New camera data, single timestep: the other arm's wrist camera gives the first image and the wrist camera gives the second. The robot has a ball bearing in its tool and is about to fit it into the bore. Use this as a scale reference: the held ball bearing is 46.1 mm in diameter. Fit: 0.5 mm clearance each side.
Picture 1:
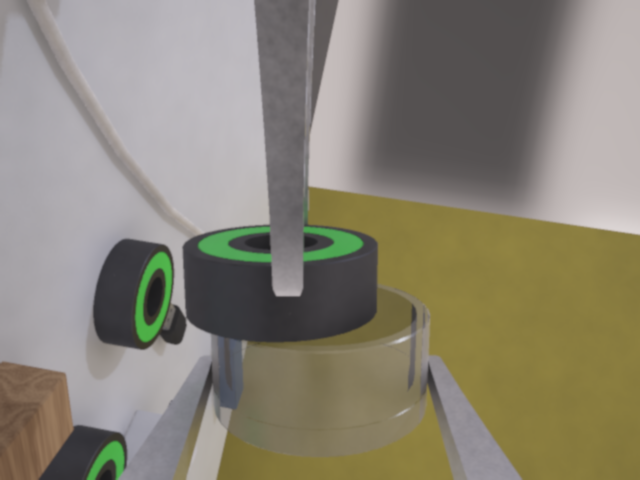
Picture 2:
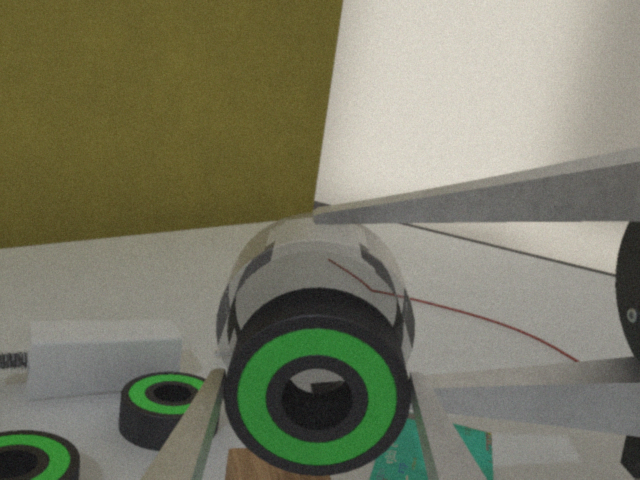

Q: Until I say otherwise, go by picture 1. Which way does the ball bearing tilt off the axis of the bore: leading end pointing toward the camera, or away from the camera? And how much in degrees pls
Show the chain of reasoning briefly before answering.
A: If it were straight, the ball bearing would be seen about 71° from end-on
It's seen about 72° from end-on
Its tail end leans 72 - 71 = 1° away from the camera, so its leading end points toward the camera
Answer: Toward, 1 deg
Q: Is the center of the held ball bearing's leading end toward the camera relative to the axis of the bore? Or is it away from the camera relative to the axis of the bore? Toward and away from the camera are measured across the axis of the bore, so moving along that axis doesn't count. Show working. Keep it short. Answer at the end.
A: Picture 1: leading end at (282, 306), bore at (319, 308)
Picture 2: leading end at (318, 365), bore at (315, 333)
Let g be the gap along the axis, d the offset away from picture 1's camera, and s the offset to the right in picture 1
s ≈ -9.2 mm
In picture 1 it looks 0.3 mm out along the axis: 0.94 g + 0.33 d + 0.01 s = 0.3
In picture 2 it looks 1.0 mm across the axis (right is positive): -1.0 d - 0.04 s = 1.0
Solving: g = 0.6 mm, d = -0.6 mm
Answer: Toward
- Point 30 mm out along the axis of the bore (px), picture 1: (319, 186)
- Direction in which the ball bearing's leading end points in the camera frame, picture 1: [0.00, 0.98, 0.21]
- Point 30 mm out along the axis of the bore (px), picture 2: (313, 398)
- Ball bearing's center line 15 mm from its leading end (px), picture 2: (317, 397)
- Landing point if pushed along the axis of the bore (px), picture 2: (318, 364)
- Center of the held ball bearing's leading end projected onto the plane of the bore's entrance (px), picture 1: (282, 309)
